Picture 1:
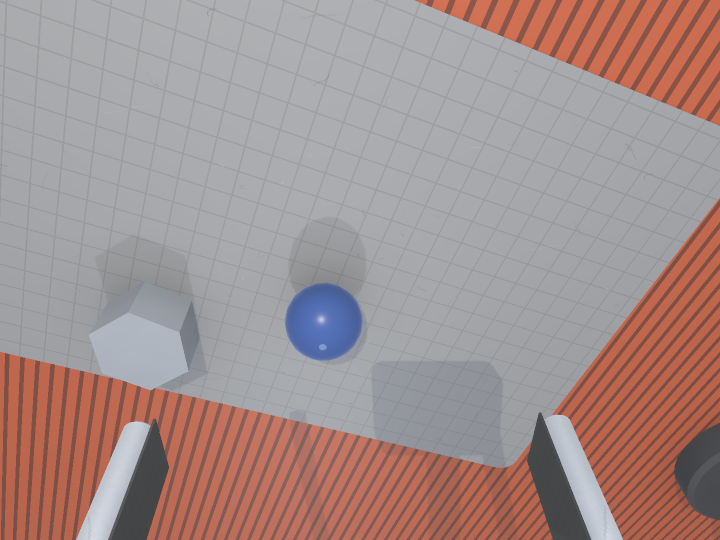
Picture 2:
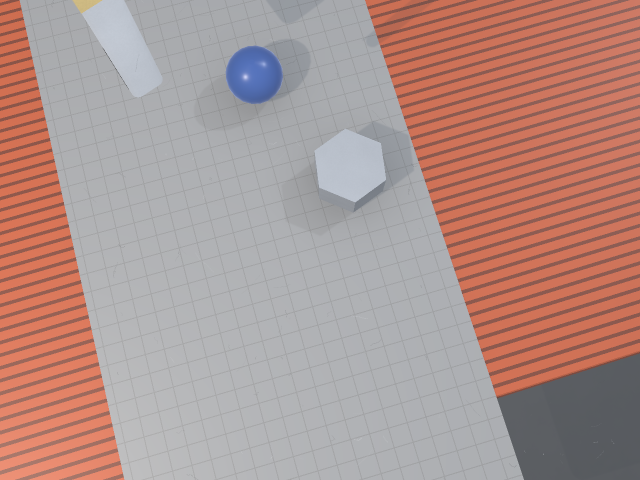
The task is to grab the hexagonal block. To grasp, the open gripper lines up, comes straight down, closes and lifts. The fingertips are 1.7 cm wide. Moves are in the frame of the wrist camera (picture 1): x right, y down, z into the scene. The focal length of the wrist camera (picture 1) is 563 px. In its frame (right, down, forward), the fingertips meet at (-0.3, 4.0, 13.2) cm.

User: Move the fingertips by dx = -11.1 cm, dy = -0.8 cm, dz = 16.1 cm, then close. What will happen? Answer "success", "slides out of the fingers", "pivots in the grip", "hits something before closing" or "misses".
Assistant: success
